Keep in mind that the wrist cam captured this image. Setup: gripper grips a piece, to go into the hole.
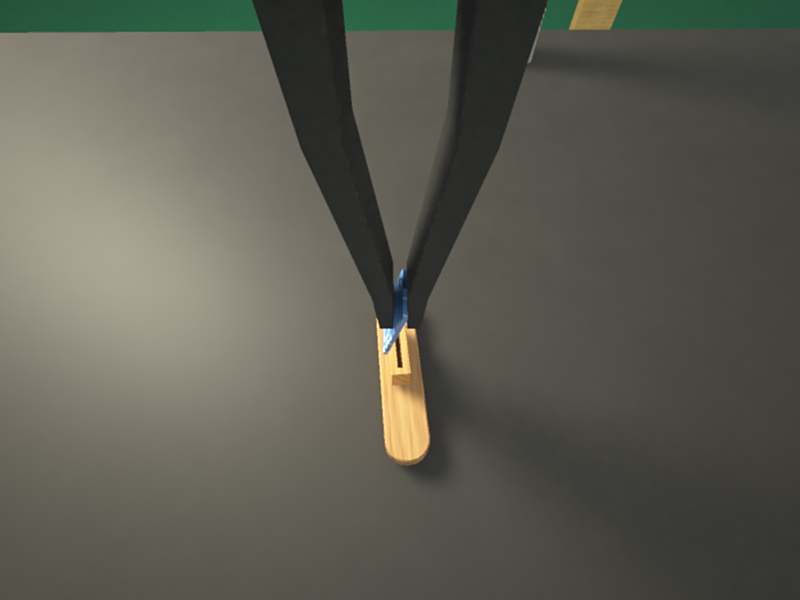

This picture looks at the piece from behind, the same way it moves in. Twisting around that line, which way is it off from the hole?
Clockwise.

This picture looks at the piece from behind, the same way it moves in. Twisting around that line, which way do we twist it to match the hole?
Counterclockwise.

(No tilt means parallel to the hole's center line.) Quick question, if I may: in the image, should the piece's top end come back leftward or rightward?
It should come back 15° leftward.

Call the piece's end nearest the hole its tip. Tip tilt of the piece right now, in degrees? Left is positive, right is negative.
+15°

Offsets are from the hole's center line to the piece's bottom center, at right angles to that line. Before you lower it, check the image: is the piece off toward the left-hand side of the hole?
Yes

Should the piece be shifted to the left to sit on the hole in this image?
No
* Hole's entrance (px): [398, 344]
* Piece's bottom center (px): [385, 331]
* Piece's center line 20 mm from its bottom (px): [396, 308]
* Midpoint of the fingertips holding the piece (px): [400, 308]
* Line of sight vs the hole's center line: 26°
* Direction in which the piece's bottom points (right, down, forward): [-0.27, 0.54, 0.79]
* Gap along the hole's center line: 0.0132 m
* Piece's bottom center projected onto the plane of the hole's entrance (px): [386, 343]
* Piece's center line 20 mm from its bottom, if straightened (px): [384, 308]
